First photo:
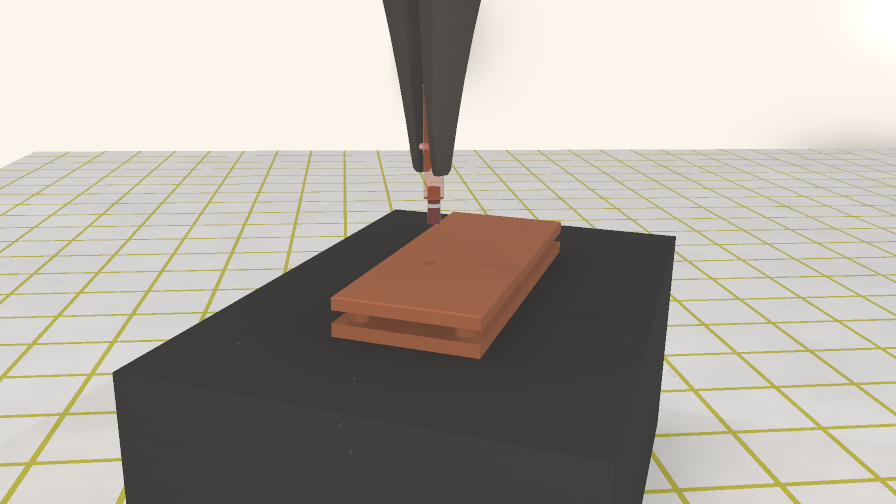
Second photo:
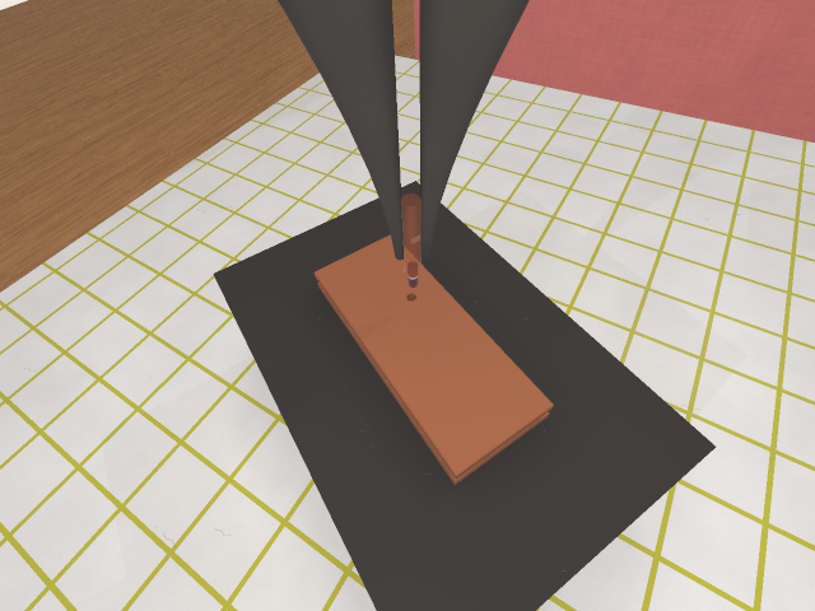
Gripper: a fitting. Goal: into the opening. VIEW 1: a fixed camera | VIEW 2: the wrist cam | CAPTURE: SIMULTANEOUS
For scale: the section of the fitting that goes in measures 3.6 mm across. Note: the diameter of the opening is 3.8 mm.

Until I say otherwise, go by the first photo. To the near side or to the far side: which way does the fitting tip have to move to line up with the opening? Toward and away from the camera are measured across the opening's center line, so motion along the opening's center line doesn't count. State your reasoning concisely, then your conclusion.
The first photo: tip at (433, 222), opening at (428, 263)
The second photo: tip at (413, 284), opening at (411, 297)
Let g be the gap along the axis, d the offset away from the first photo's camera, and s the offset to the right in the first photo
s ≈ 1.4 mm
In the first photo it looks 11.3 mm out along the axis: 0.96 g + 0.3 d = 11.3
In the second photo it looks 1.0 mm across the axis (right is positive): 0.76 d - 0.65 s = 1.0
Solving: g = 11.0 mm, d = 2.5 mm
So: Near side
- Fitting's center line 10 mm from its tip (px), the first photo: (433, 187)
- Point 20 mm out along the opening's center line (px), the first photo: (429, 193)
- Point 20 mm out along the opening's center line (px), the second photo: (408, 262)
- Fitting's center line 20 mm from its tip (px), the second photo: (412, 244)
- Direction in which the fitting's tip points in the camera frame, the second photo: [0.04, 0.60, 0.80]
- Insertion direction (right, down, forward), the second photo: [0.06, 0.60, 0.80]
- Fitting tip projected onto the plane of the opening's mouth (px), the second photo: (414, 302)
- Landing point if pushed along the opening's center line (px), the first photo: (433, 261)
